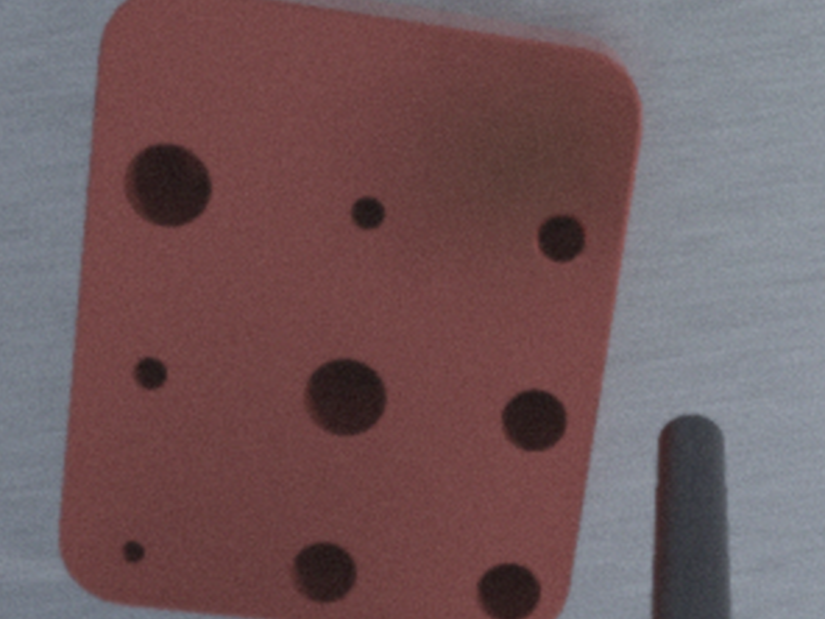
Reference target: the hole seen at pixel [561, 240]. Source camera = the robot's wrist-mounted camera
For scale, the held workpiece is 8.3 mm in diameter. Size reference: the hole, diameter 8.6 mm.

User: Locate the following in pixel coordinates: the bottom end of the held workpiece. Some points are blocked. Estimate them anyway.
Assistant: (691, 443)
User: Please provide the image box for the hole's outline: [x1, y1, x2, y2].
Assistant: [537, 216, 585, 263]
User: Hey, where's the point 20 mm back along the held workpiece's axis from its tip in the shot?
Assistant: (691, 532)
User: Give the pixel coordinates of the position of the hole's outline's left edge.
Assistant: (537, 240)
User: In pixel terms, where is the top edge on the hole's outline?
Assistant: (561, 216)
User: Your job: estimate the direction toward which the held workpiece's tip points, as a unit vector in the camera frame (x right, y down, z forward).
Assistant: [0.00, -0.37, 0.93]
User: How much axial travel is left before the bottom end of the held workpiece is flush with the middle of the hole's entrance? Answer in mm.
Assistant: Unclear from nearly end-on: roughly 75 to 104 mm. A look from the side would settle it.
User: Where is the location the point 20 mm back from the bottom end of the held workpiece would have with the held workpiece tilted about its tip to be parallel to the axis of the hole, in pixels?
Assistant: (708, 506)
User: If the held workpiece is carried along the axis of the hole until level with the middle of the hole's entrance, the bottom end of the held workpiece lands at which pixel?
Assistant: (642, 272)
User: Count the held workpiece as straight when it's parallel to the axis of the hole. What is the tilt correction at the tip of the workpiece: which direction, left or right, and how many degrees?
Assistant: Left, 6°
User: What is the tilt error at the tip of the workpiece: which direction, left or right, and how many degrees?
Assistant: Right, 6°
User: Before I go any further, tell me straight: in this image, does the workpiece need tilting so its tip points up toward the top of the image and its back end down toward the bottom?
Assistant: No
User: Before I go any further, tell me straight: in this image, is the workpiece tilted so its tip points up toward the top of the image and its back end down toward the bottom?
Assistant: Yes
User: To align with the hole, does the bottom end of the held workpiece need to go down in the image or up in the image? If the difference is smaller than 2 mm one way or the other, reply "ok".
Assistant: up
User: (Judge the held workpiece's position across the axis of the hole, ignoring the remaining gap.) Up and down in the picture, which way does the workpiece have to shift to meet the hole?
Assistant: Up
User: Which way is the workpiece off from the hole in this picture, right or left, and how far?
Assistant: Right, 14.3 mm
